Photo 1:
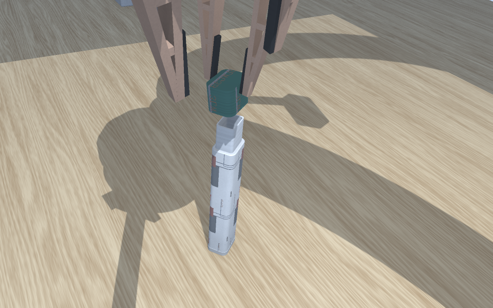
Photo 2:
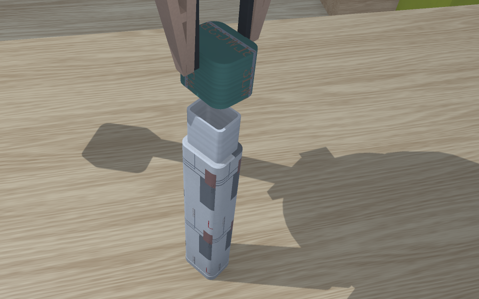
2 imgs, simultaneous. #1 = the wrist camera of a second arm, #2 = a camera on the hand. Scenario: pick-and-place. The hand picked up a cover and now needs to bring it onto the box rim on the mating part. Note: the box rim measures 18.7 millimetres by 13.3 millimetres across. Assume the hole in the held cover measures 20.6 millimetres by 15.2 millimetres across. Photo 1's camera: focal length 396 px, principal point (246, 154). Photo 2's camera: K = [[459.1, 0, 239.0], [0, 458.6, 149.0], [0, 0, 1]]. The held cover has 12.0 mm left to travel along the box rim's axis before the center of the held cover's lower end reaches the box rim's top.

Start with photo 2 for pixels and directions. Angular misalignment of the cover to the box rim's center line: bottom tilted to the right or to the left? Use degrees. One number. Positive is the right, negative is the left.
-1
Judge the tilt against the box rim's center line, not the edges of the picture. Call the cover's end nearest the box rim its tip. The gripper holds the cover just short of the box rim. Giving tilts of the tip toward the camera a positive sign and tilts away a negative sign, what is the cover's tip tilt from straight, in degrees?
+6°
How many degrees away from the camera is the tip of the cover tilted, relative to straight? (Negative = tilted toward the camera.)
-6°
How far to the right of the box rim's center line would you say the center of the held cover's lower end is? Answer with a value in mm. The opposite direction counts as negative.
+0.4
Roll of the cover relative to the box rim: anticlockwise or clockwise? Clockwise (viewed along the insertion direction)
Clockwise
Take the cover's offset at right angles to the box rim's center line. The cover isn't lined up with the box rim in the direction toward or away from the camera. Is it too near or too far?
Too far
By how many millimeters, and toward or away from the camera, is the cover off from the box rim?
1.8 mm away from the camera.
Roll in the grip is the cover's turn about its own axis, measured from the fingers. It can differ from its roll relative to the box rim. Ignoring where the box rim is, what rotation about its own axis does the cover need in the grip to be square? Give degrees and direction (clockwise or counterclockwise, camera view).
3° clockwise
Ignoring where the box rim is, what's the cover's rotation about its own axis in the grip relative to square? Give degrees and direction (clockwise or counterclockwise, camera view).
3° counterclockwise
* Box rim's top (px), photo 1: (230, 120)
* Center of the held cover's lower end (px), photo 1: (228, 105)
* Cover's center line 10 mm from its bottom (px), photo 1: (227, 92)
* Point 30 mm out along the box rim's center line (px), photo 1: (233, 81)
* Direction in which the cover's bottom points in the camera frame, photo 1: [0.02, 0.77, 0.64]
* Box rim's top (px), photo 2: (213, 112)
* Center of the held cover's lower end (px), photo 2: (216, 86)
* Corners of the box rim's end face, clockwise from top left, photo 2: (184, 108), (207, 92), (243, 115), (220, 133)
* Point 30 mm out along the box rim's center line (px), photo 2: (216, 50)
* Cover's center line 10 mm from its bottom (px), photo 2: (217, 63)
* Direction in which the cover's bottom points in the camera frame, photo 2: [-0.09, 0.71, 0.70]
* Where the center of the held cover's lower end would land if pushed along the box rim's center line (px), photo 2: (214, 108)
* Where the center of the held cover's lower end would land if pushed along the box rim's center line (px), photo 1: (227, 120)
